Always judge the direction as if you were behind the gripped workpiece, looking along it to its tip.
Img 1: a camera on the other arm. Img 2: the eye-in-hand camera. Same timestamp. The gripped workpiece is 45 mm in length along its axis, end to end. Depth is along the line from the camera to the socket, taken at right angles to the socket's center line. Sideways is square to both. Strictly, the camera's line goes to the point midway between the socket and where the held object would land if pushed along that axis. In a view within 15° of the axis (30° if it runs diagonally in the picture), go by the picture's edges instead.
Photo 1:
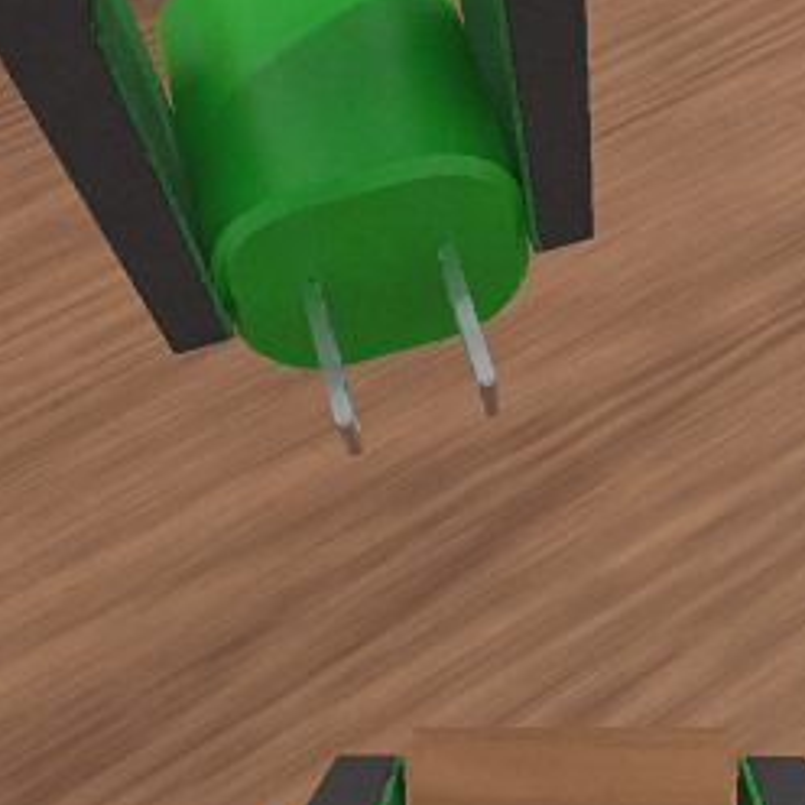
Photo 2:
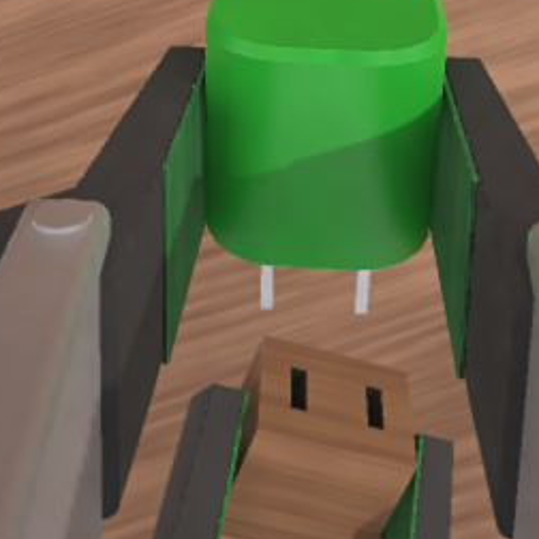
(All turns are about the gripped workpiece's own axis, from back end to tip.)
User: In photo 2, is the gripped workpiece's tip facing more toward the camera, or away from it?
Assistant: away
